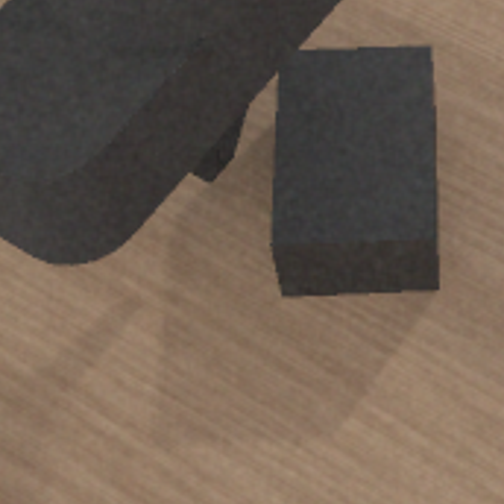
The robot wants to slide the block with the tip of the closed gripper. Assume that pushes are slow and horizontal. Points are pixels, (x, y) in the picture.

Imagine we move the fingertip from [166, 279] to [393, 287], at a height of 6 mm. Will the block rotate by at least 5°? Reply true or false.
true
